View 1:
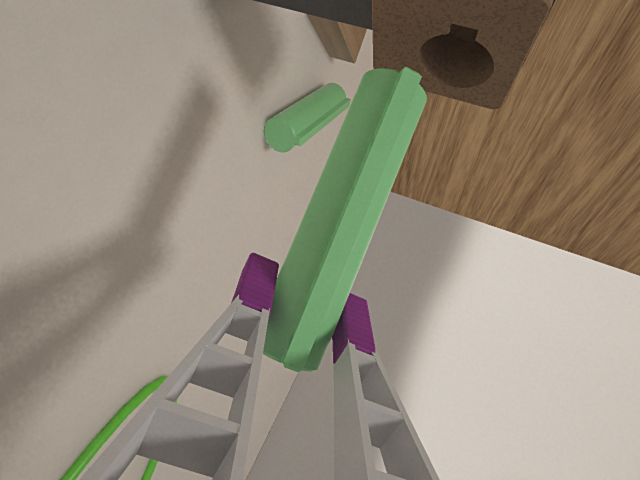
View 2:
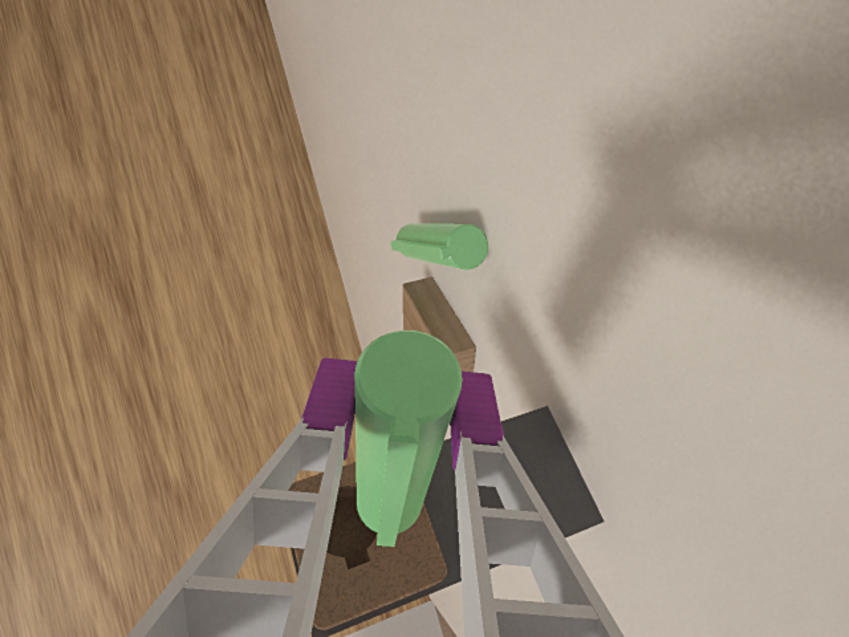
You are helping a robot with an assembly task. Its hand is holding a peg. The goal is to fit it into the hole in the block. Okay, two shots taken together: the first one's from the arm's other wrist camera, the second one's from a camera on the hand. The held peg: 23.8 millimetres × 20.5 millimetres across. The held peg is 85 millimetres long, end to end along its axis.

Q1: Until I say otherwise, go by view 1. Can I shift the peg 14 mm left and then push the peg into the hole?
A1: Not yet. That move goes the wrong way. Tilt the peg's tail end 5° towards the camera, pivoting on its leading end. Roll it 24° counterclockwise, as seen from its tail end. Move the peg 14 mm right. Then guide it straight in.
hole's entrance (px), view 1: (455, 63)
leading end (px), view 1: (394, 88)
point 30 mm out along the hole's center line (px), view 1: (420, 148)
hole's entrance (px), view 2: (346, 520)
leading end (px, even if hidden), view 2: (389, 501)
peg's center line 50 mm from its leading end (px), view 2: (398, 442)
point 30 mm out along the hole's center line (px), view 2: (345, 502)
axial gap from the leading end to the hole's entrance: 14 mm
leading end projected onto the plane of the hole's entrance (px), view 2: (386, 510)
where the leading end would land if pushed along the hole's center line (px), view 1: (411, 48)
